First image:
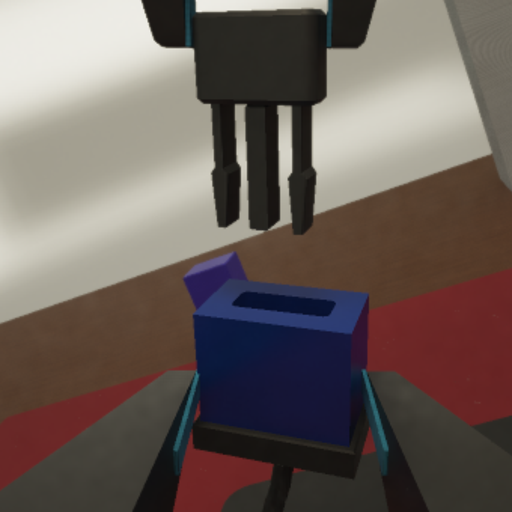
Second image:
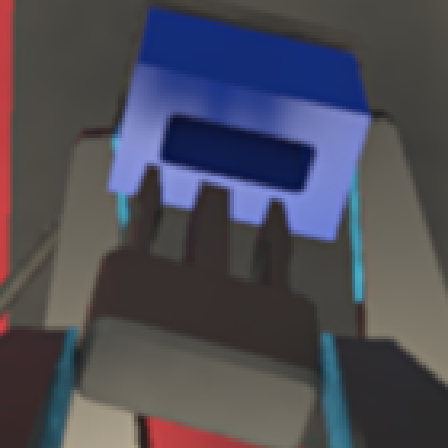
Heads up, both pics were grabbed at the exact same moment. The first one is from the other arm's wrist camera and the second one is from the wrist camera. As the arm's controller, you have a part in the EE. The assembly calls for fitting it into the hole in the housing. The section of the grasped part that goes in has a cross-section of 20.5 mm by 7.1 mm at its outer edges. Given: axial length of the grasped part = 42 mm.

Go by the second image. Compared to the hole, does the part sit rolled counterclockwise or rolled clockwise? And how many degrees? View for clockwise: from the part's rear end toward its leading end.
Clockwise, 3°
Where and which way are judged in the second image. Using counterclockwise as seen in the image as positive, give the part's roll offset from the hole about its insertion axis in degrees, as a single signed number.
-3
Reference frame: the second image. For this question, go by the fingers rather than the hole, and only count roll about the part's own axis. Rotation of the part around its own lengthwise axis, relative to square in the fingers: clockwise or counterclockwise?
Clockwise
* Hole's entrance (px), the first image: (283, 303)
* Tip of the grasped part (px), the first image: (265, 226)
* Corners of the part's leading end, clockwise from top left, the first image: (217, 227), (231, 217), (313, 225), (302, 235)
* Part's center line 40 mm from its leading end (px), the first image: (259, 19)
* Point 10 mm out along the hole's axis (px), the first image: (282, 259)
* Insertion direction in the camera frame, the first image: [0.02, 0.95, 0.33]
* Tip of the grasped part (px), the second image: (208, 205)
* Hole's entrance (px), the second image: (237, 154)
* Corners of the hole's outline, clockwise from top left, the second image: (168, 111), (318, 145), (304, 196), (156, 162)
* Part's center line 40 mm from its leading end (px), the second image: (198, 382)
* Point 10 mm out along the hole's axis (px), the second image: (236, 184)
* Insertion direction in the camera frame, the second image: [0.04, -0.34, 0.94]
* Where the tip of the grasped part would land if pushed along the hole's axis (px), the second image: (212, 151)
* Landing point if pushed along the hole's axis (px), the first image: (267, 302)
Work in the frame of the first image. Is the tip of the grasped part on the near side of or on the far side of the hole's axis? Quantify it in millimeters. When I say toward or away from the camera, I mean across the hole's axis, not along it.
Far side, 0.7 mm
